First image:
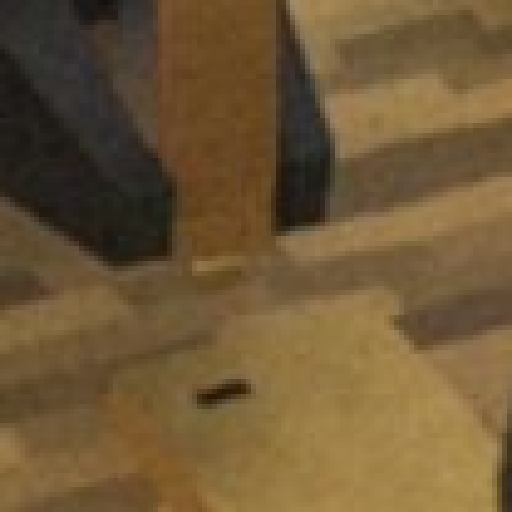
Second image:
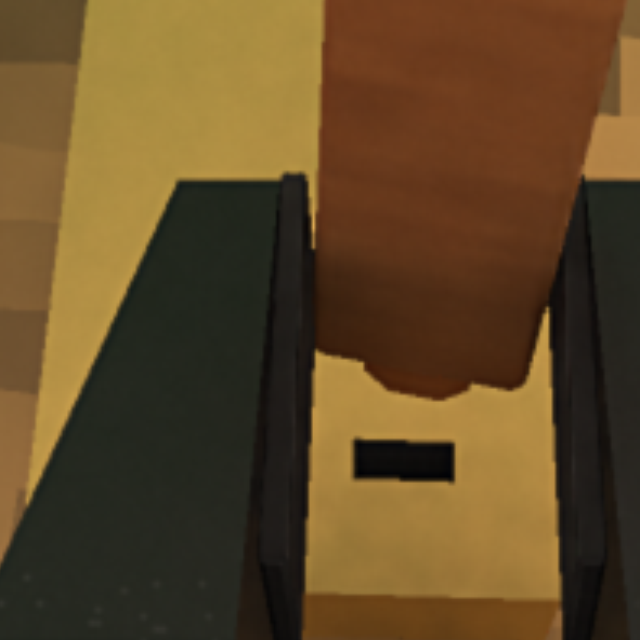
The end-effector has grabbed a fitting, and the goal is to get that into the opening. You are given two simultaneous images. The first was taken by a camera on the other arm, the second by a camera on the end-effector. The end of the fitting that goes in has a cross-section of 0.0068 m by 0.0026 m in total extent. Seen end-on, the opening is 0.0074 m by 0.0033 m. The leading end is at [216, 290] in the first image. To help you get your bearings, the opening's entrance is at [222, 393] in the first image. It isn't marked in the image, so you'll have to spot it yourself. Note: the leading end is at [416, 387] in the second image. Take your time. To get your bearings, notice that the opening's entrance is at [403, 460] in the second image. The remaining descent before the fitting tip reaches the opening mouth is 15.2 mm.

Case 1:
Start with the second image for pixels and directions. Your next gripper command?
Roll the fitting 10.2 deg anticlockwise, as seen from its back end. Move the fitting 2 mm away from the viewer. Then guide it straight in.
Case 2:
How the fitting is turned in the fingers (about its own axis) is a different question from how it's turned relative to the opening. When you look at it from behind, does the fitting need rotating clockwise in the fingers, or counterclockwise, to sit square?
counterclockwise
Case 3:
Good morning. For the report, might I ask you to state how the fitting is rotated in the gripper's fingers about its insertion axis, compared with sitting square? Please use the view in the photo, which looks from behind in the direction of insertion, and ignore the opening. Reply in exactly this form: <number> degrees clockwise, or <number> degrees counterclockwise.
10.2 degrees clockwise
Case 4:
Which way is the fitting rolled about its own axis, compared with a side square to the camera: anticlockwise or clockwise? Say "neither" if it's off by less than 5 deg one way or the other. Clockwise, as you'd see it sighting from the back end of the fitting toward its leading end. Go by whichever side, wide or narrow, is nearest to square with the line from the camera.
neither
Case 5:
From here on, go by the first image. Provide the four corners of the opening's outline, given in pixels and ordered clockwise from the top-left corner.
[191, 394], [242, 378], [254, 392], [202, 408]
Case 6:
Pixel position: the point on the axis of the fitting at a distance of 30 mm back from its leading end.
[216, 83]
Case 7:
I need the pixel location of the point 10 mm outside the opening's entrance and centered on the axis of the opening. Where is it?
[221, 331]
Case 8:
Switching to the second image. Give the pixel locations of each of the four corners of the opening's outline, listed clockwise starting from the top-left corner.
[353, 438], [454, 442], [454, 482], [352, 479]
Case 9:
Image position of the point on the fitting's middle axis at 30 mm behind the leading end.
[458, 105]
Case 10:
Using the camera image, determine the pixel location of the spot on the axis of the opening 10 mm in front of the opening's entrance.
[412, 400]
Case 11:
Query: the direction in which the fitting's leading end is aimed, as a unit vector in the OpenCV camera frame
[-0.08, 0.50, 0.86]
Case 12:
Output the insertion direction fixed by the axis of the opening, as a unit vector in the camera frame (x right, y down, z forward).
[-0.08, 0.47, 0.88]
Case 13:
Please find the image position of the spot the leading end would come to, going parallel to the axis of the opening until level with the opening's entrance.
[401, 481]
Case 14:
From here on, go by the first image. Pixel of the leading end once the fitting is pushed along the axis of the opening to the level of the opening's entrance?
[217, 385]
